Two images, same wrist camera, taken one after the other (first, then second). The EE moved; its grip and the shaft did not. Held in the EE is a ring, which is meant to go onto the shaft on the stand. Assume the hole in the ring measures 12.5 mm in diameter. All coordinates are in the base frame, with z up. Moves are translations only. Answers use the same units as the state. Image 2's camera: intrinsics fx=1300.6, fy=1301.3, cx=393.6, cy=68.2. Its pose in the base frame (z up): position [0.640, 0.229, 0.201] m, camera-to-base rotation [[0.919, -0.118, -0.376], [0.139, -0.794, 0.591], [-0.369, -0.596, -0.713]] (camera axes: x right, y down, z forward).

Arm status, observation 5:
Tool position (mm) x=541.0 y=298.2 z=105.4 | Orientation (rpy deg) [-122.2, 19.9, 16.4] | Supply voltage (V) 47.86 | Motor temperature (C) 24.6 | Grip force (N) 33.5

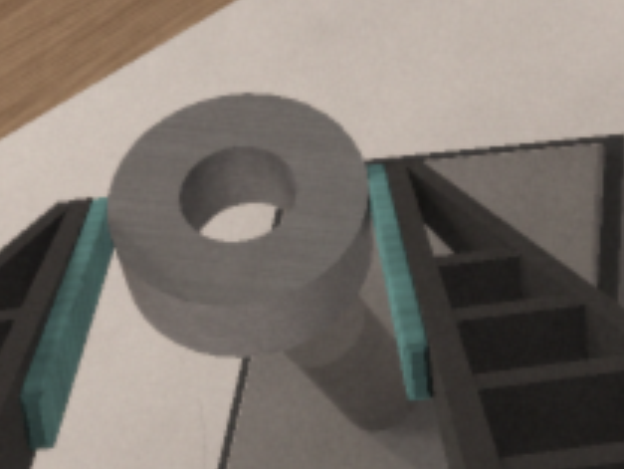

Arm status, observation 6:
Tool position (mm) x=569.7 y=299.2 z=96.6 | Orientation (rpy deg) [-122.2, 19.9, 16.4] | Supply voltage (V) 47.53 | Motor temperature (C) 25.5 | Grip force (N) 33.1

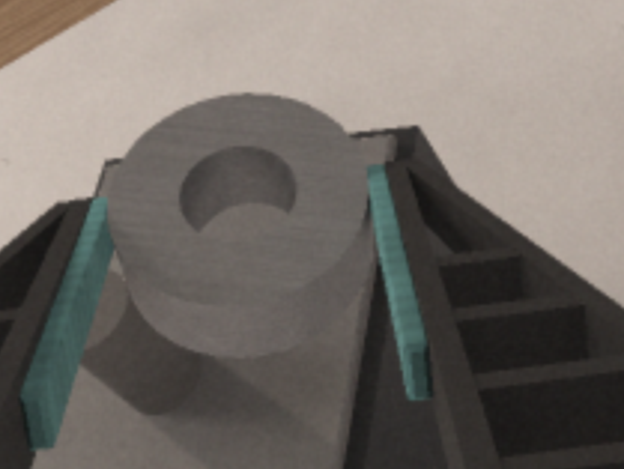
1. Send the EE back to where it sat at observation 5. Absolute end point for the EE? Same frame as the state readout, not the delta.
x=541.0 y=298.2 z=105.4

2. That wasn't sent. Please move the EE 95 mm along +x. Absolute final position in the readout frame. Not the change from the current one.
x=664.7 y=299.2 z=96.6
